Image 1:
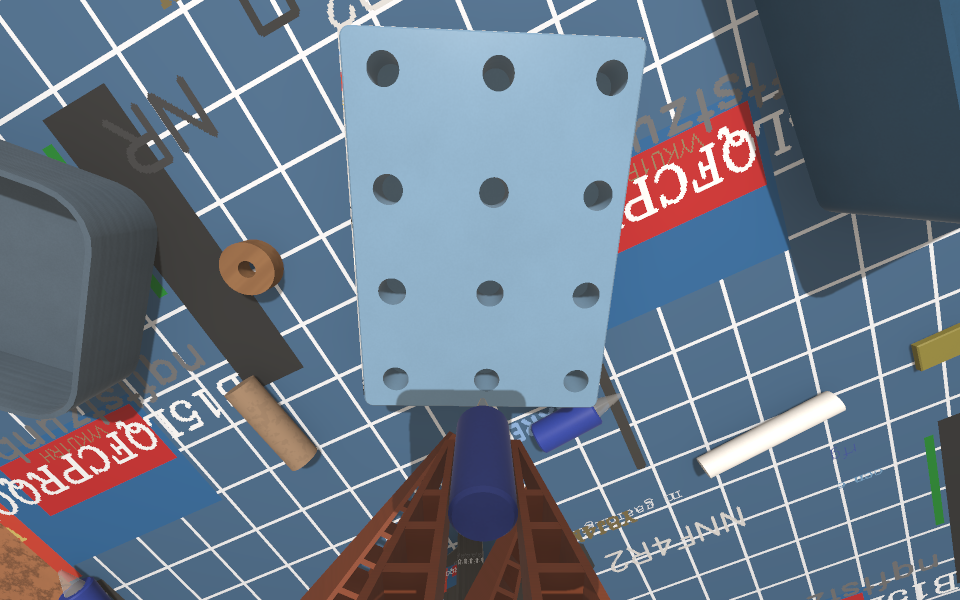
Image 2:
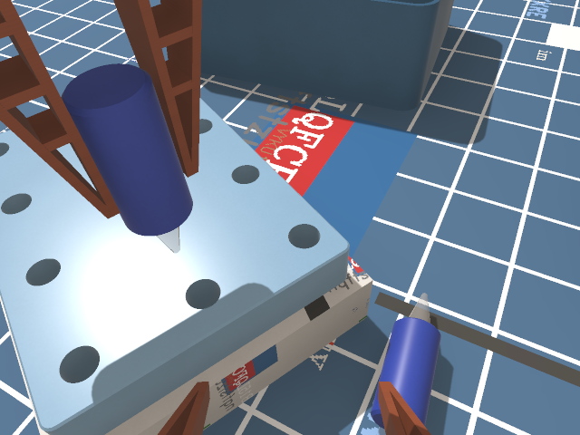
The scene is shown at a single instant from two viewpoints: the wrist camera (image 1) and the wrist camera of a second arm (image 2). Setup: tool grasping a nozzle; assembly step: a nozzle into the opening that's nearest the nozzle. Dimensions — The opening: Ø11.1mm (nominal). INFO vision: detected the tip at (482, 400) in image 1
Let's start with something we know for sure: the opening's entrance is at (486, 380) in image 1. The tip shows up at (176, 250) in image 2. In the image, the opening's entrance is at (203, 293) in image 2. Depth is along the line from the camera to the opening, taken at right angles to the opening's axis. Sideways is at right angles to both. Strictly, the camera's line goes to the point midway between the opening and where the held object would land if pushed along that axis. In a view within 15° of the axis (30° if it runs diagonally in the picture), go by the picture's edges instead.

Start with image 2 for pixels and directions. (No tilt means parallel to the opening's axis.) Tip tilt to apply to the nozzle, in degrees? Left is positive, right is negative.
+1.9°
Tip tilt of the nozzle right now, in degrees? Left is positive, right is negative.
-1.9°
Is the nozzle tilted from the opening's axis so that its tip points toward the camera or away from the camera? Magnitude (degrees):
0.0°
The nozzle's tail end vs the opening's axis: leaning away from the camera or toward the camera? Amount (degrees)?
0.0°
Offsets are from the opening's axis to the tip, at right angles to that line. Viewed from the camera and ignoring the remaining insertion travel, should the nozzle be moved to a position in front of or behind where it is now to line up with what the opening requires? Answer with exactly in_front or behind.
in_front
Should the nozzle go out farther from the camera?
No
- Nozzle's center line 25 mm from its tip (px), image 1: (482, 443)
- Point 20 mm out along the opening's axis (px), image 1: (488, 406)
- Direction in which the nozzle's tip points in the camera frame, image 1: [0.01, -0.30, 0.95]
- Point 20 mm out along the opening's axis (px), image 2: (189, 255)
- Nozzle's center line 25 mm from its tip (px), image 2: (149, 187)
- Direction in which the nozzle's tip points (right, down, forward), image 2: [0.07, 0.66, 0.75]
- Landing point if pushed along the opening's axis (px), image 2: (191, 290)
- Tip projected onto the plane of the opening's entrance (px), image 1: (481, 373)
